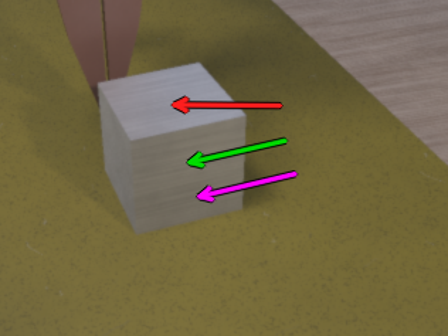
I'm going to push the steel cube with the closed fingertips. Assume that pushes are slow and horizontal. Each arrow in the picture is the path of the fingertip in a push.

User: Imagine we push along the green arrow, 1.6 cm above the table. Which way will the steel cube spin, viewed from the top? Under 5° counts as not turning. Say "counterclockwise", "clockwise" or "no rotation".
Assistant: no rotation
